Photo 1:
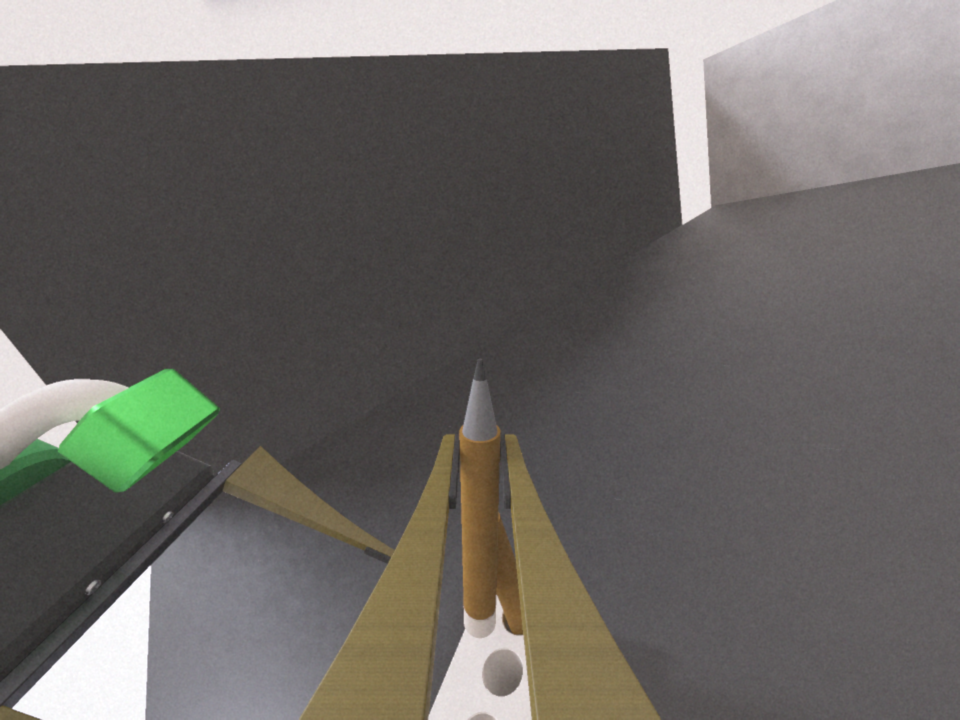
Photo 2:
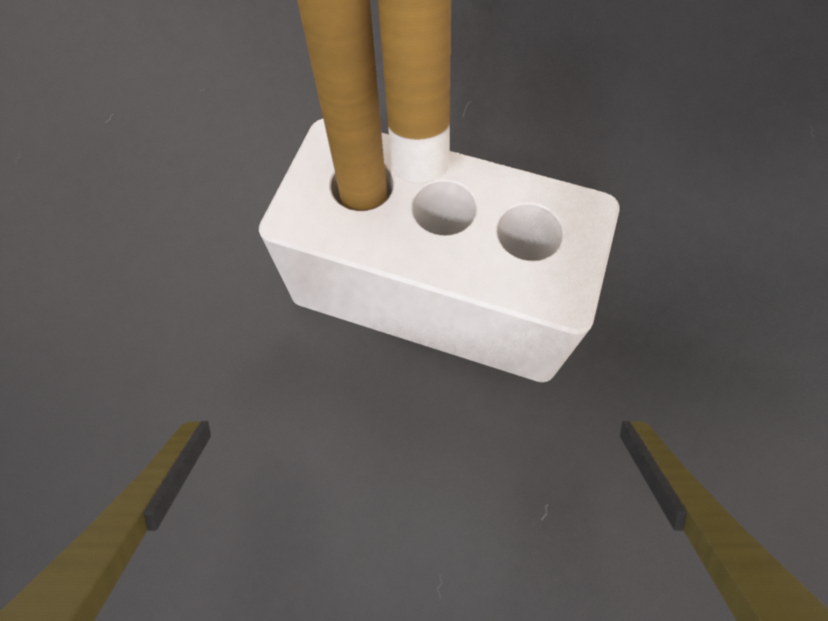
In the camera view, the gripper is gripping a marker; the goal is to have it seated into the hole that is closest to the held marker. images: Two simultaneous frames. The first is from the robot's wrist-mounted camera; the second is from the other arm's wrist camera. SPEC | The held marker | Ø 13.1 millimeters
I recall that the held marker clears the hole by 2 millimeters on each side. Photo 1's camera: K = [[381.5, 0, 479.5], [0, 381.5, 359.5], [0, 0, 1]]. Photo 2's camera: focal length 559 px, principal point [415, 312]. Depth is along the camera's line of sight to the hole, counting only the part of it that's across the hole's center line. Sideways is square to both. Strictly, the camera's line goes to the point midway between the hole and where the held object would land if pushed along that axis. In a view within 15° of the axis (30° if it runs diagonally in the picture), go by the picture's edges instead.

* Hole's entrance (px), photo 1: [502, 671]
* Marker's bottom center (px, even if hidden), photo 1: [480, 623]
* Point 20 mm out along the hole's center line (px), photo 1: [489, 641]
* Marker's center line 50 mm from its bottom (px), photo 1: [480, 532]
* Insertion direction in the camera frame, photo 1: [0.28, 0.89, 0.37]
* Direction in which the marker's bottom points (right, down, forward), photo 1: [0.00, 0.92, 0.38]
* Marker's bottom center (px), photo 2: [420, 168]
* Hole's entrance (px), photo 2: [444, 206]
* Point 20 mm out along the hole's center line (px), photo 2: [447, 158]
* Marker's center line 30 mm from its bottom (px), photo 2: [415, 34]
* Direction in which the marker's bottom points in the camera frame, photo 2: [0.04, 0.63, 0.77]
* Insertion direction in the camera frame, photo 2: [0.01, 0.40, 0.92]
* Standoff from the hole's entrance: 21.7 mm
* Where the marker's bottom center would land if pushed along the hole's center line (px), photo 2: [420, 220]
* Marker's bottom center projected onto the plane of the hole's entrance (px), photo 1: [493, 654]

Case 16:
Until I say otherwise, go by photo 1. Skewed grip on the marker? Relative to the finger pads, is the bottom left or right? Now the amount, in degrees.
0 degrees

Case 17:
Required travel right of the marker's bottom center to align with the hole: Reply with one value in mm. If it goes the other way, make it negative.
0.6

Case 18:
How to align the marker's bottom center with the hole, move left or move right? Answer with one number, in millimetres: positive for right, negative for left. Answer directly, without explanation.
0.6

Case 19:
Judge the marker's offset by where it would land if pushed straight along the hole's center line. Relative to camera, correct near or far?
Near

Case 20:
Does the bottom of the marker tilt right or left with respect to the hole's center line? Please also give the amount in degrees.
Left, 15 degrees

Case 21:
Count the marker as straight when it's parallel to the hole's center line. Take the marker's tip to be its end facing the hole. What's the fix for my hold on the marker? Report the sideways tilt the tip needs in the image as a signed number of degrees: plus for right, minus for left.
15°

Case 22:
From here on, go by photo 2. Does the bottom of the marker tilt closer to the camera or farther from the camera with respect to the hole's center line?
Closer

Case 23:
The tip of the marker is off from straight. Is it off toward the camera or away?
toward
